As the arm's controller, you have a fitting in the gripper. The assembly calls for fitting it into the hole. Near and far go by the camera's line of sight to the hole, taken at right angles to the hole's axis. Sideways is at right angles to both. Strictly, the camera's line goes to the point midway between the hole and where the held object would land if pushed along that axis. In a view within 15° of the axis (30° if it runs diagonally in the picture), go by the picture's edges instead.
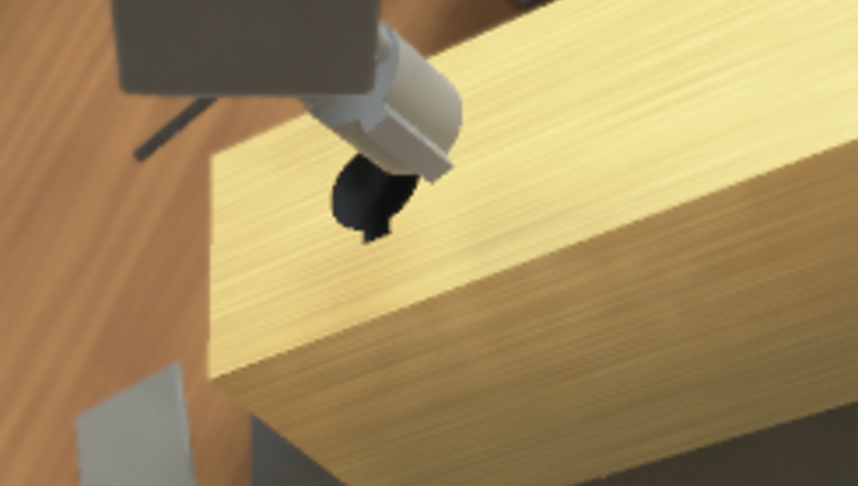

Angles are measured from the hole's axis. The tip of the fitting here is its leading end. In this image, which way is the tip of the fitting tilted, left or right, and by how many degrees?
Right, 6 degrees
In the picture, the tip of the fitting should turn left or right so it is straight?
left
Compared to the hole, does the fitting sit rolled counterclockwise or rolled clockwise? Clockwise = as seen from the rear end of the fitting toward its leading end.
Counterclockwise
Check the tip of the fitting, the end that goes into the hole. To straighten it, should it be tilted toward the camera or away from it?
Toward the camera
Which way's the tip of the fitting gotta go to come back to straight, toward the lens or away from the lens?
Toward
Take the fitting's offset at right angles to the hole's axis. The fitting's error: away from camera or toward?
Toward the camera.
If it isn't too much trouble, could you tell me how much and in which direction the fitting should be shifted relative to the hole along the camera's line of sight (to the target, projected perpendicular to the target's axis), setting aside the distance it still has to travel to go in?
7 mm away from the camera
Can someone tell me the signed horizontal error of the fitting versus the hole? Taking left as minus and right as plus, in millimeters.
+5 mm
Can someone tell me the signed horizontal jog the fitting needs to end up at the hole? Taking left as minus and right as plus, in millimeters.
-5 mm
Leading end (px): (416, 126)
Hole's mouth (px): (374, 184)
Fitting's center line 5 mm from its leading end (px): (382, 97)
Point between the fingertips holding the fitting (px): (247, 17)
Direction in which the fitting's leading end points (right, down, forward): [0.56, 0.24, 0.79]
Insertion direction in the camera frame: [0.56, 0.41, 0.72]
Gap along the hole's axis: 8 mm
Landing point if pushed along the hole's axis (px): (468, 184)
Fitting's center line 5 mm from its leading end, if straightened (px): (381, 87)
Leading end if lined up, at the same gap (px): (321, 129)
